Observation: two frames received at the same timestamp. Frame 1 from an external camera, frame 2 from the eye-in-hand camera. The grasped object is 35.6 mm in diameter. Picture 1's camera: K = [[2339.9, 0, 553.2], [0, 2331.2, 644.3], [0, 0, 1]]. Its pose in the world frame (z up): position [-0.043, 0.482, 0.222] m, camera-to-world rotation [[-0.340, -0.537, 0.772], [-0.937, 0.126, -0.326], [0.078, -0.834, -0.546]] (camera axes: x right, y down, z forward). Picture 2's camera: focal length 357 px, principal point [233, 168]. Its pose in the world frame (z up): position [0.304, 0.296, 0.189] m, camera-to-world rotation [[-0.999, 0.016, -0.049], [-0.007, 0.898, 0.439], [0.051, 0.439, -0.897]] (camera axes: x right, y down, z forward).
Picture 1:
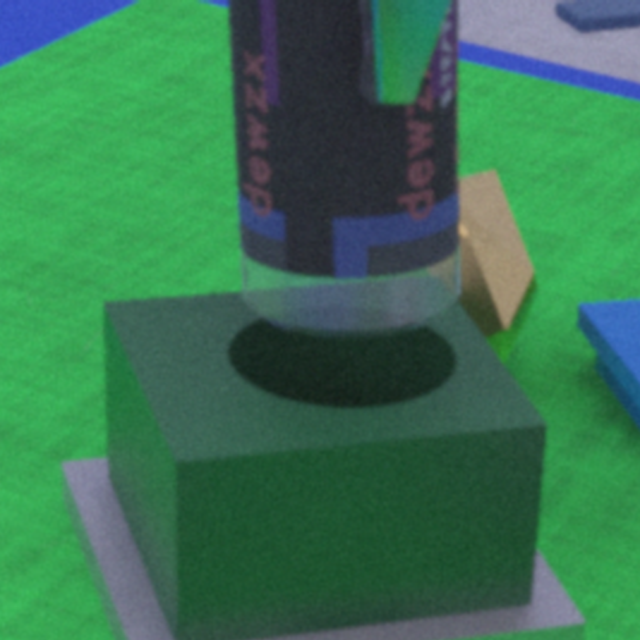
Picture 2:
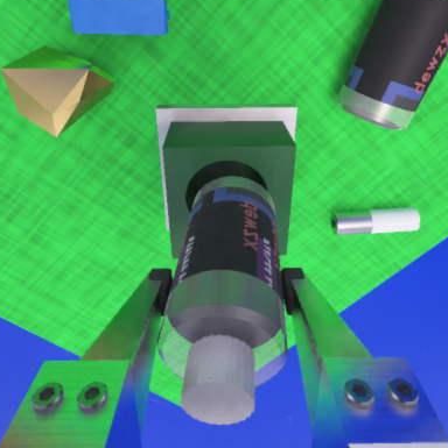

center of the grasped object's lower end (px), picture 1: [351, 302]
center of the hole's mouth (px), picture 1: [343, 355]
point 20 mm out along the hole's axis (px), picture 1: [346, 245]
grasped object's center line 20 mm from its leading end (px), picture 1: [348, 184]
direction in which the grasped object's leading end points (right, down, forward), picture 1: [-0.01, 0.88, 0.48]
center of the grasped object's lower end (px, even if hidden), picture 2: [233, 209]
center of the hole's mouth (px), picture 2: [227, 197]
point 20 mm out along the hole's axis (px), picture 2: [228, 222]
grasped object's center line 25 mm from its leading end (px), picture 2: [230, 247]
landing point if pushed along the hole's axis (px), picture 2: [232, 196]
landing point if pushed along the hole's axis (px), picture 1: [349, 361]

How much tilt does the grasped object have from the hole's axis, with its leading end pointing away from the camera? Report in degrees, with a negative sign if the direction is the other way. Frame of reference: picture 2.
-1.4

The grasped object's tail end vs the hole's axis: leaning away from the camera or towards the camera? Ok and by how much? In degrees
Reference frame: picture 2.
1.4° away

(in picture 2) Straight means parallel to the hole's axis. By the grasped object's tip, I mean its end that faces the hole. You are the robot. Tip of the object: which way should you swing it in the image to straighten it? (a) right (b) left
b

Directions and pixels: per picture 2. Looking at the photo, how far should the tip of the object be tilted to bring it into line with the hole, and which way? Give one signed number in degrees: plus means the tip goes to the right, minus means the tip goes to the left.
-5.8°

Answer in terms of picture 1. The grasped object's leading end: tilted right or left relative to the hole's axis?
right

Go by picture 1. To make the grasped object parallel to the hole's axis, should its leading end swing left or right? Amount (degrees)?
3.4° left
